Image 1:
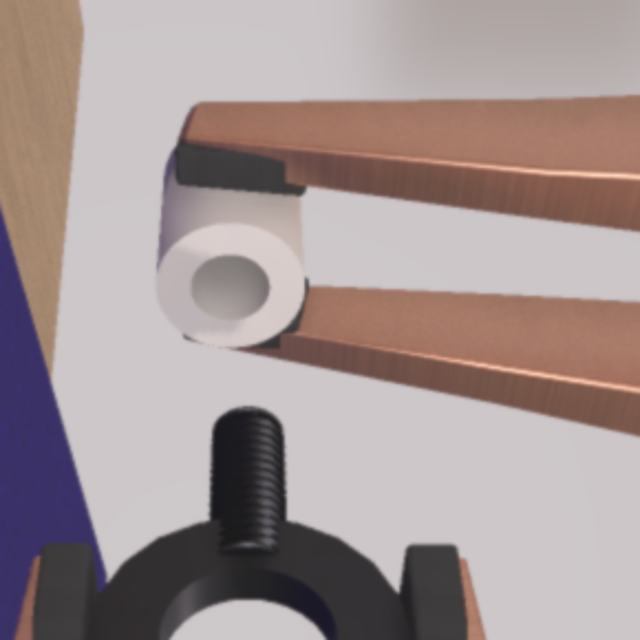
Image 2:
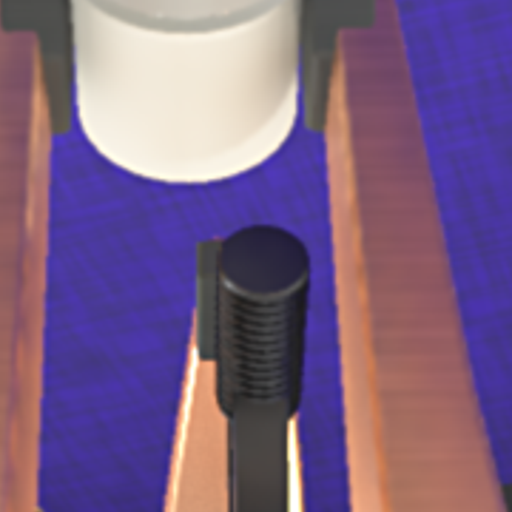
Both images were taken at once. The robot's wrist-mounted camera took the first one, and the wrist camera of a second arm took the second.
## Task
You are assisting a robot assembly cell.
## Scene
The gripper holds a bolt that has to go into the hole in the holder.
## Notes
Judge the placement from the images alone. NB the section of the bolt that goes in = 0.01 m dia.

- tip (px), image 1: [247, 432]
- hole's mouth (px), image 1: [230, 288]
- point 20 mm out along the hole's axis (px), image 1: [228, 382]
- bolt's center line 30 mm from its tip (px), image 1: [248, 606]
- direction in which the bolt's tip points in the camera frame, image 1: [0.02, -0.77, 0.64]
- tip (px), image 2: [263, 258]
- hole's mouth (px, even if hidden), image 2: [187, 99]
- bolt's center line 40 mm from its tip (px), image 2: [254, 472]
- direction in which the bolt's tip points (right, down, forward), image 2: [-0.01, -0.76, -0.65]
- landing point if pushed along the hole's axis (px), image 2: [269, 117]
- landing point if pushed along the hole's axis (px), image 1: [247, 333]
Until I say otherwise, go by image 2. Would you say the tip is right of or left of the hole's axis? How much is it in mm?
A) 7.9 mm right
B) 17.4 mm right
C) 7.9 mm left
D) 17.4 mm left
A
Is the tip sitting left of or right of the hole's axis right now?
right
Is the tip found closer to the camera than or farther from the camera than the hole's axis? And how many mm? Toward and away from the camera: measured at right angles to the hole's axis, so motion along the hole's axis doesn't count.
closer, 2.2 mm
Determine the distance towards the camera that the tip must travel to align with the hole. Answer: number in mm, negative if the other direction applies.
-2.2
